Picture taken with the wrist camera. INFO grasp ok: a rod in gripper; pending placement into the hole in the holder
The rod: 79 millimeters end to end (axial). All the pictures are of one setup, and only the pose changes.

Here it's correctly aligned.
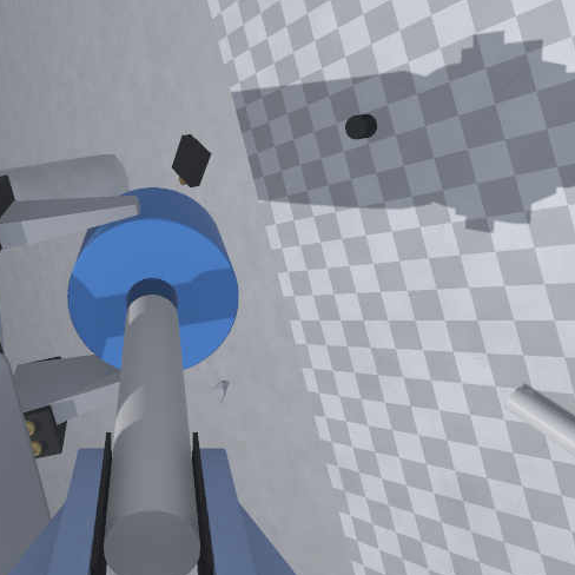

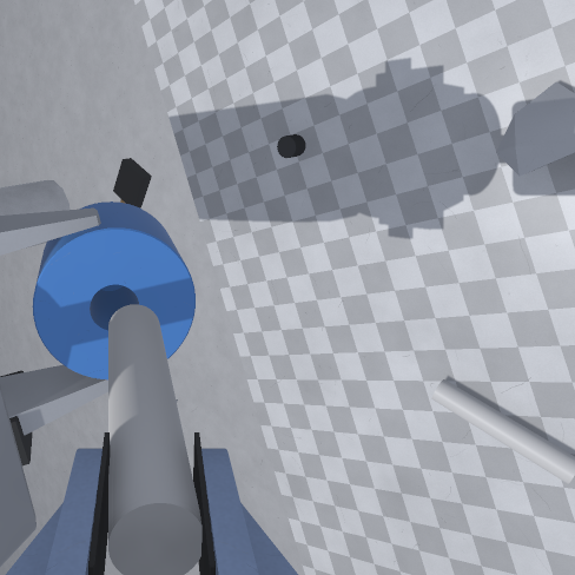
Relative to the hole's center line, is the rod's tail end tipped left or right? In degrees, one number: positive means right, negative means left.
-3
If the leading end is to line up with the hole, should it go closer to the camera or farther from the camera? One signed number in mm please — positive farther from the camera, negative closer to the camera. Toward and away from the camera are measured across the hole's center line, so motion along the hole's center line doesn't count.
0.9

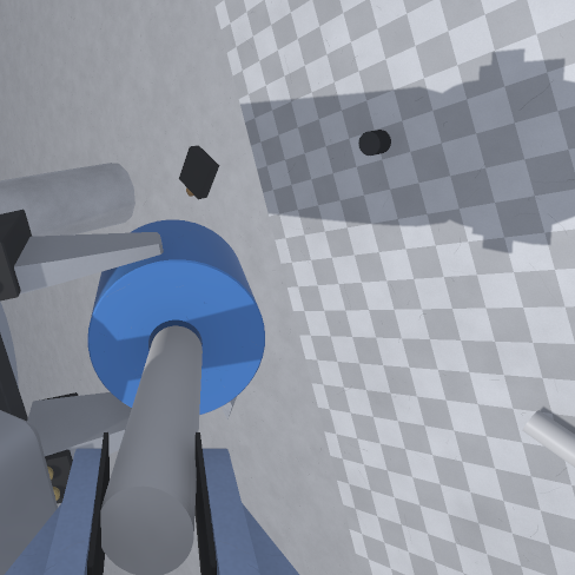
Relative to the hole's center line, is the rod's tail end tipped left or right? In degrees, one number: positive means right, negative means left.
-5
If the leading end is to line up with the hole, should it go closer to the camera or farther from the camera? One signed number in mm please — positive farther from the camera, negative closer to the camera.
-0.5

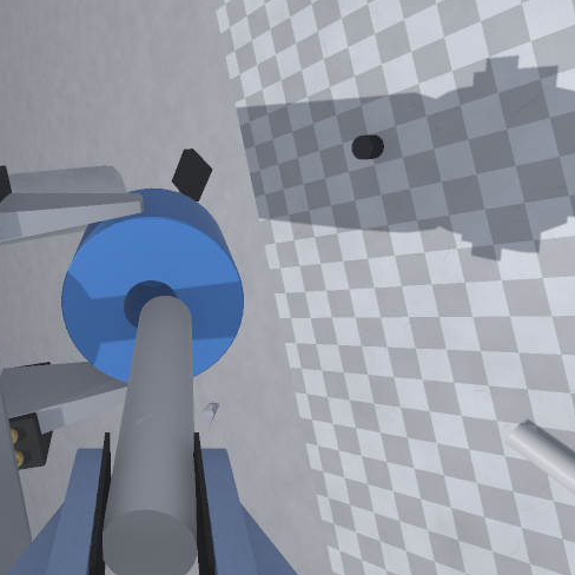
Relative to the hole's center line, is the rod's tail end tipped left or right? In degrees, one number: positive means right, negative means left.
-3
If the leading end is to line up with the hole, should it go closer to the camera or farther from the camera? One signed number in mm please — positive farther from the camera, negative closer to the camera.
-3.9

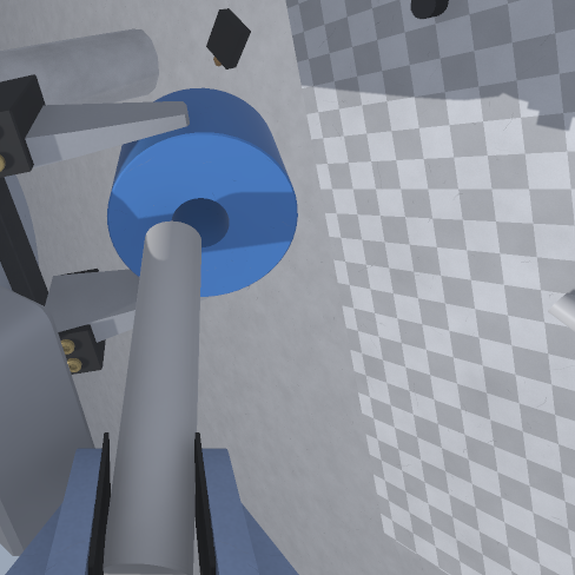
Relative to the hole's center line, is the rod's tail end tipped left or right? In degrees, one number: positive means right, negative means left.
-3

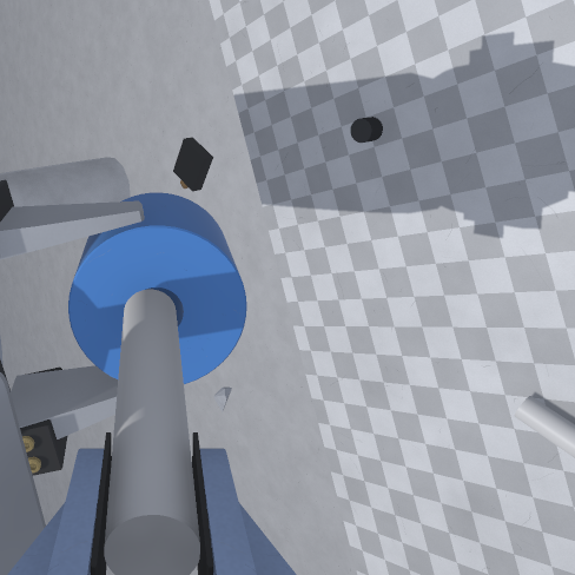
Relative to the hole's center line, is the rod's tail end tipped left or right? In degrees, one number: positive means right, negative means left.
0
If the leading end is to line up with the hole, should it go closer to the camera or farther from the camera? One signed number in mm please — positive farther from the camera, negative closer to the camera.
1.8

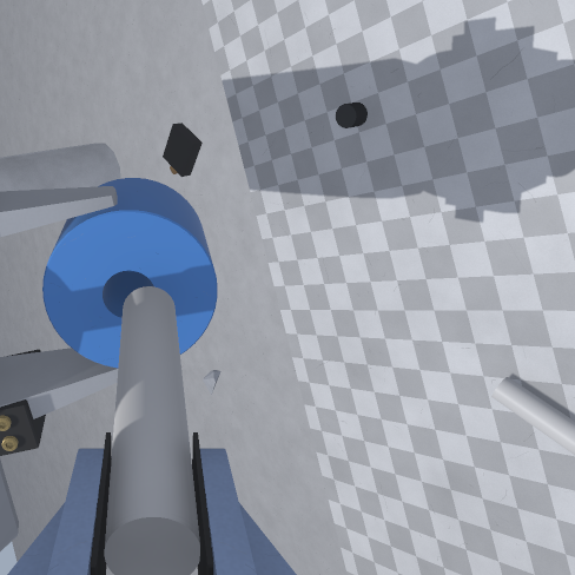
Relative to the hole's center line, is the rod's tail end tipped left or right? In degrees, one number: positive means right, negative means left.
0
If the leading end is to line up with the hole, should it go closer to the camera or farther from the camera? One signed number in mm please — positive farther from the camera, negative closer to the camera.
-0.3

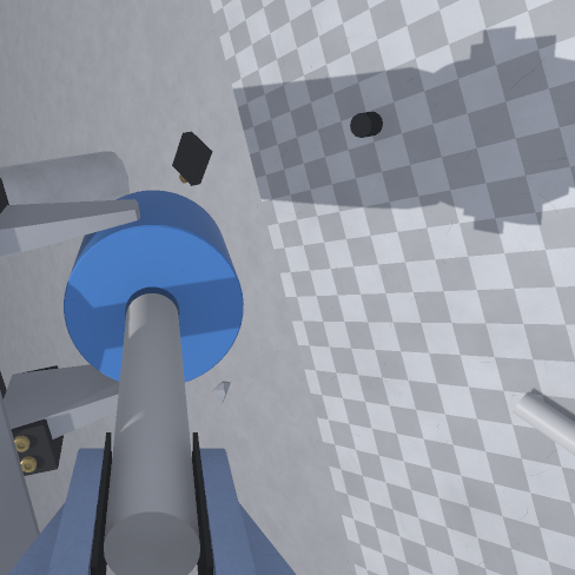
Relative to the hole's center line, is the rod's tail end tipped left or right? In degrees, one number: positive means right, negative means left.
0
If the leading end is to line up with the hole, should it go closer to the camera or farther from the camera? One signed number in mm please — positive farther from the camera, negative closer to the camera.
-0.3
